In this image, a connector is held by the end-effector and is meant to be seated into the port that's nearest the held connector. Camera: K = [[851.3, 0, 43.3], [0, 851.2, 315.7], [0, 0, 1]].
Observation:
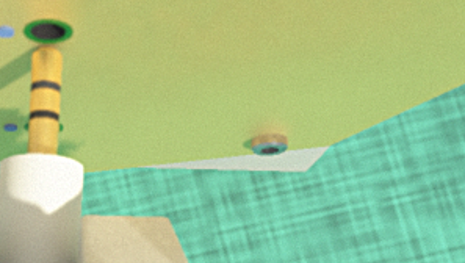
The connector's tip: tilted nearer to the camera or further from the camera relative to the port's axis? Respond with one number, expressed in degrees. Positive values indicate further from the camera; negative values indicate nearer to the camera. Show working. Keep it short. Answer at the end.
Tip at [47, 51]
20 mm back along its center line: [38, 217]
If it were straight, that would be at [44, 215]
The difference has a component of 2.6 px further from the camera
At about 2.43 px/mm, that's 2.6 / 2.43 = 1.1 mm
Its rear end leans asin(1.1 / 20) = 3° that way, so its tip points nearer to the camera
Answer: -3
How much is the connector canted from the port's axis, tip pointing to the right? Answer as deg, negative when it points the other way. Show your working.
Tip at [47, 51]
20 mm back along its center line: [38, 217]
If it were straight, that would be at [44, 215]
The difference has a component of 5.3 px to the left
At about 8.7 px/mm, that's 5.3 / 8.7 = 0.6 mm
Its rear end leans asin(0.6 / 20) = 2° that way, so its tip points to the right
Answer: 2
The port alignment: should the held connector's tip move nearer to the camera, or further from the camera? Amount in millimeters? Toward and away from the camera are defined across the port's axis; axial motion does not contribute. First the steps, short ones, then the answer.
Tip at [47, 51], port at [48, 31]
Gap along the axis ≈ 0.2 mm
Pushed straight in, it lands at [47, 49]
Its miss has a component of 18.5 px further from the camera
Scale that way ≈ 4.17 px/mm
Offset = 18.5 / 4.17 = 4.4 mm
Answer: 4.4 mm nearer
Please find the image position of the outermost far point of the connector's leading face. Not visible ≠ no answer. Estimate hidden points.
[47, 56]
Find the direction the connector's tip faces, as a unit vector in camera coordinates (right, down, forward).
[0.05, -0.99, 0.11]
